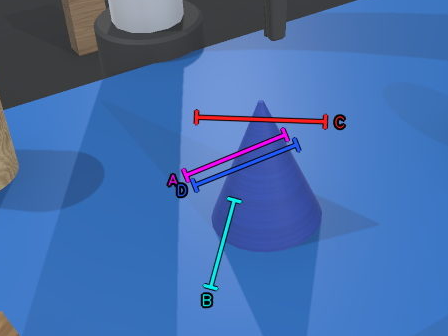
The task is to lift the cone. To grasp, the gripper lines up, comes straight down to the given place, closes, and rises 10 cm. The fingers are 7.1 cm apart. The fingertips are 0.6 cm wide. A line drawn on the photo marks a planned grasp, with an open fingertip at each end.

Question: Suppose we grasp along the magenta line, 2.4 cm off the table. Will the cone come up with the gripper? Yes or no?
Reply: No
